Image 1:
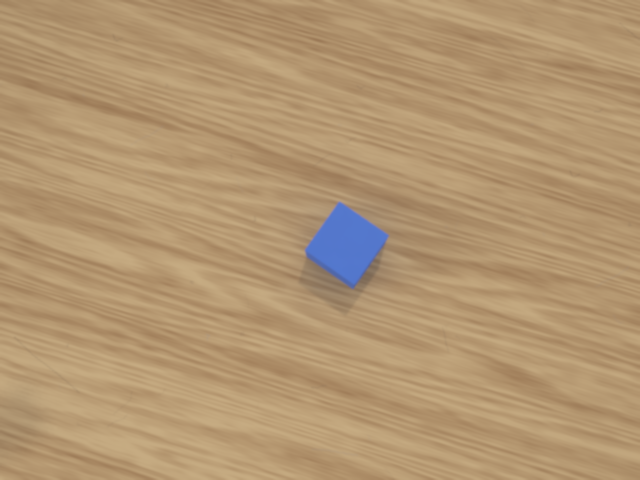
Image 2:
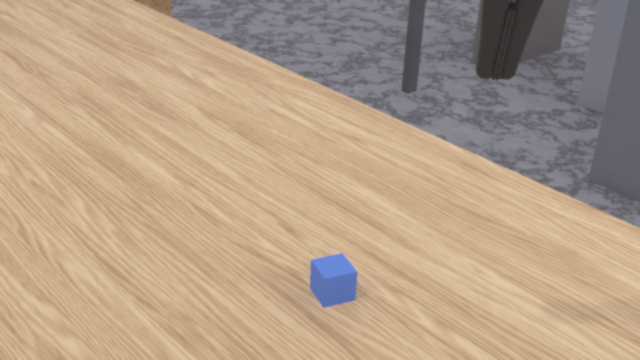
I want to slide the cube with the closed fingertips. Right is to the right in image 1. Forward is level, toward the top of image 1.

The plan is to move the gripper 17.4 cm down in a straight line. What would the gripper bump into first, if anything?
The table
